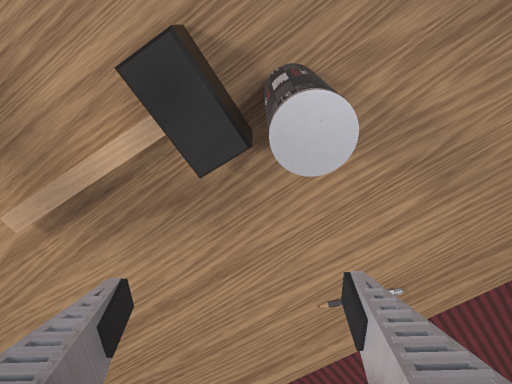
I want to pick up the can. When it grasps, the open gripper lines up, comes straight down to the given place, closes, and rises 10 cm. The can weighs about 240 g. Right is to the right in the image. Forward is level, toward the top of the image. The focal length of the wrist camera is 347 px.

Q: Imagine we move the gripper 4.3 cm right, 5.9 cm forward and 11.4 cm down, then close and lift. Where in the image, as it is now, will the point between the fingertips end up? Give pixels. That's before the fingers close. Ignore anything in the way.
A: (313, 83)

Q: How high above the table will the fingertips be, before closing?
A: 11.4 cm

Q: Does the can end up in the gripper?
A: No.

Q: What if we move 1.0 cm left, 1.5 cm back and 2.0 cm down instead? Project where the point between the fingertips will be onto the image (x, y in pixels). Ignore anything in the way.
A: (217, 284)

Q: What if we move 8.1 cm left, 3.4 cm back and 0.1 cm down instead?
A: (50, 348)

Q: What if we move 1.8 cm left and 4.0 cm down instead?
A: (202, 232)

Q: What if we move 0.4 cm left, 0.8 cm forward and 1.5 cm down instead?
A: (228, 249)

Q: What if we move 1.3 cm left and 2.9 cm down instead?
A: (212, 246)

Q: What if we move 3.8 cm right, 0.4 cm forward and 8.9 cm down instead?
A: (304, 182)

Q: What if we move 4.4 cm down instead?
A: (240, 228)

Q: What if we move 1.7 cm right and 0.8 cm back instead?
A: (278, 304)
